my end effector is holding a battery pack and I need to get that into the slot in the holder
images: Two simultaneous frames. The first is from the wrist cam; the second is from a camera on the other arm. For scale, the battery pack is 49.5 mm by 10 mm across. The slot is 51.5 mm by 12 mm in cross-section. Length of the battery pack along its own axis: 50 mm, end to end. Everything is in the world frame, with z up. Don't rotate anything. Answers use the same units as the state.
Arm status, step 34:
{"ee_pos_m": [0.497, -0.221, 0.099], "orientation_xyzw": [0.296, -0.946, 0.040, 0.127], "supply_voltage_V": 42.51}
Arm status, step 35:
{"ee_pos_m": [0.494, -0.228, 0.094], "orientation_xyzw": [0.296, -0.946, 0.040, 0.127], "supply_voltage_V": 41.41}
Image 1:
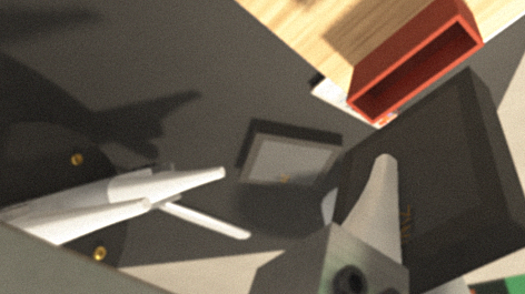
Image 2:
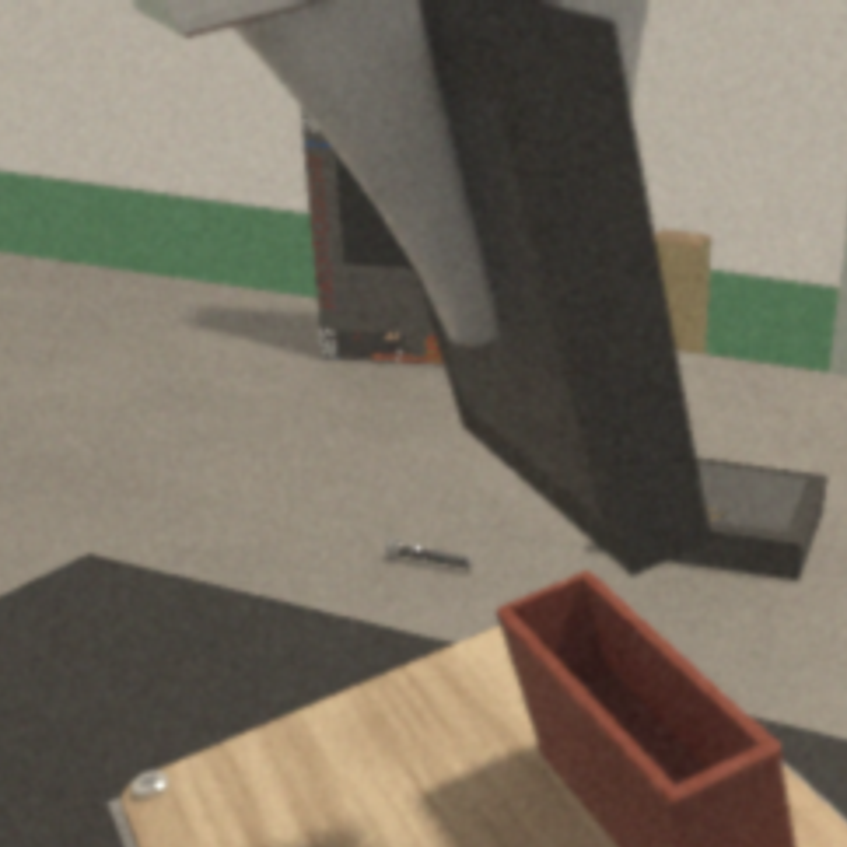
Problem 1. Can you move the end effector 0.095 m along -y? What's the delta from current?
[0.000, -0.095, 0.000]
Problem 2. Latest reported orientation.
[0.296, -0.946, 0.040, 0.127]
